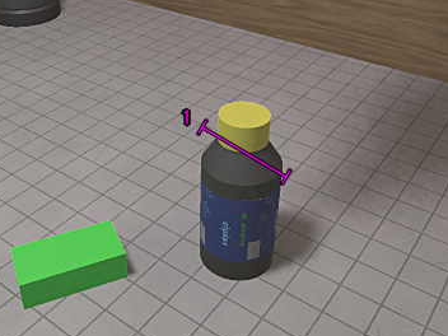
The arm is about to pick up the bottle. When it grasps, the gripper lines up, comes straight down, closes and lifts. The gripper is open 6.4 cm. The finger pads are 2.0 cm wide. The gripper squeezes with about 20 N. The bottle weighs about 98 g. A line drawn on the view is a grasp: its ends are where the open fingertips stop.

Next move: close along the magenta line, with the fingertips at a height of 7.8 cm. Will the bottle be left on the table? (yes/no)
no
